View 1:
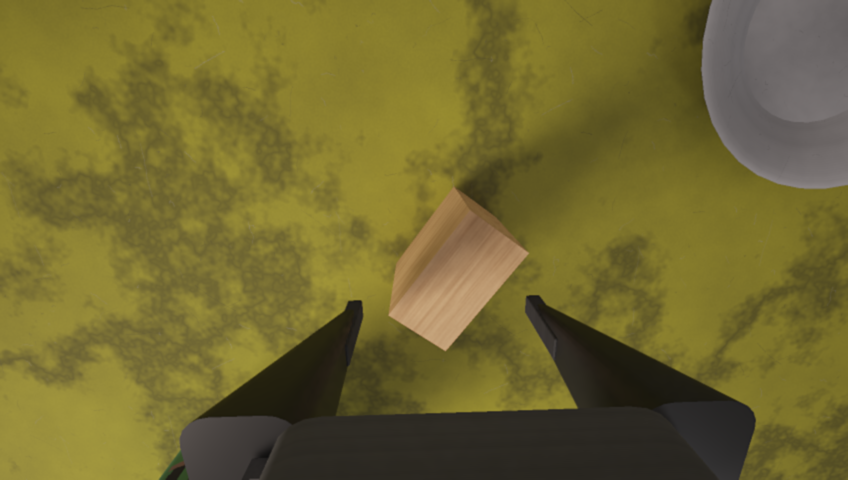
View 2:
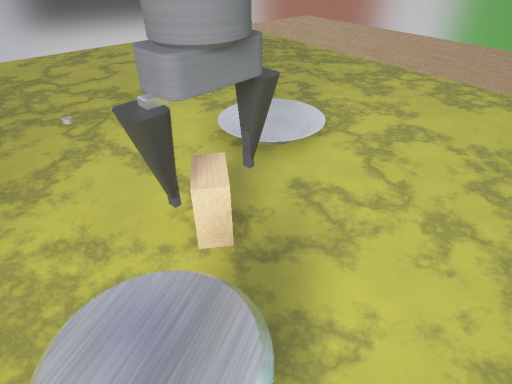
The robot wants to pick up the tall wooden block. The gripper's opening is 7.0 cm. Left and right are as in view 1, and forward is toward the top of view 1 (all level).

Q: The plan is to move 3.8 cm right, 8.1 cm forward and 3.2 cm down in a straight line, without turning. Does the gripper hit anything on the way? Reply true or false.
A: false
